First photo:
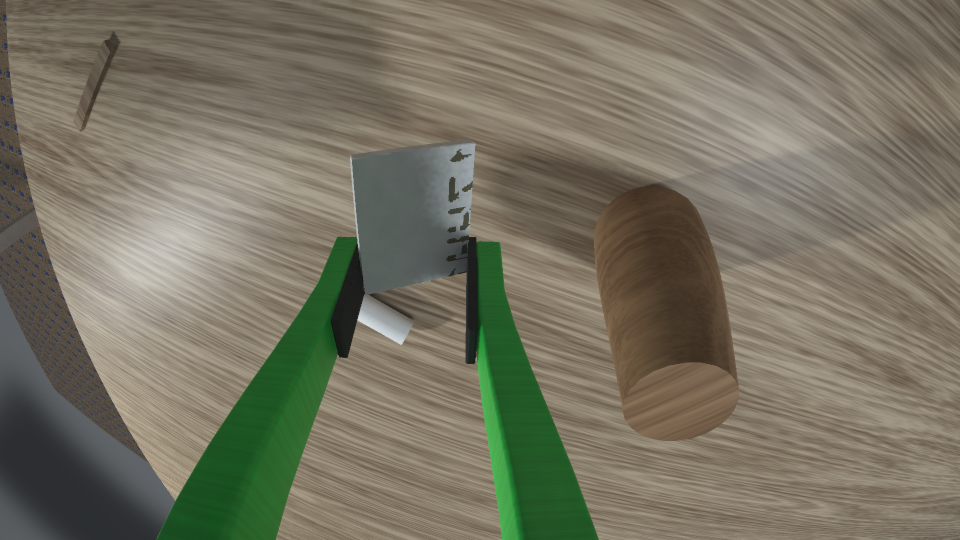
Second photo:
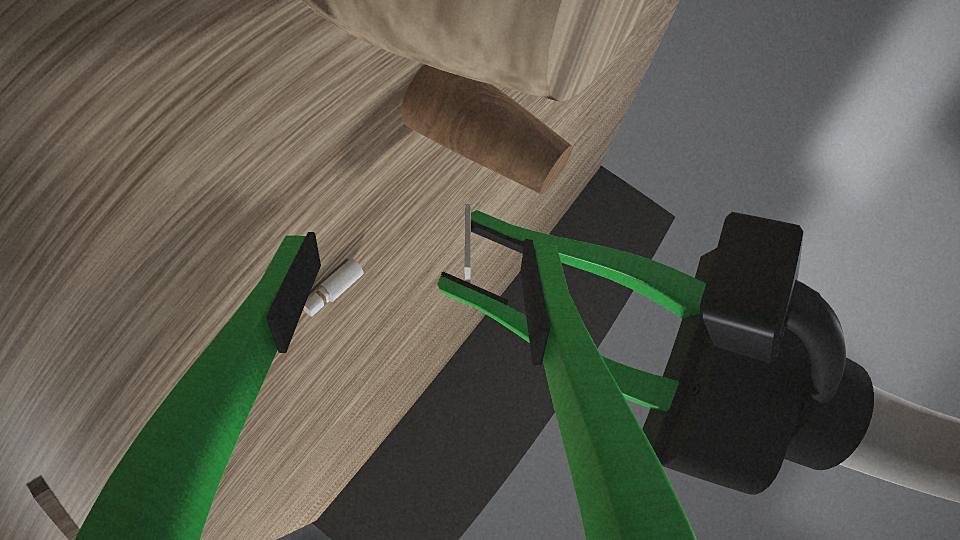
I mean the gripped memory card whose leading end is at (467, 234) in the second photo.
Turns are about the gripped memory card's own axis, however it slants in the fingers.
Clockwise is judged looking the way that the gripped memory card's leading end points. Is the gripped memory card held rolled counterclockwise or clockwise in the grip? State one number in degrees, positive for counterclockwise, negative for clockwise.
-23.6

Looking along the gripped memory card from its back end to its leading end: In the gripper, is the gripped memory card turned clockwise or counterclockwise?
Clockwise
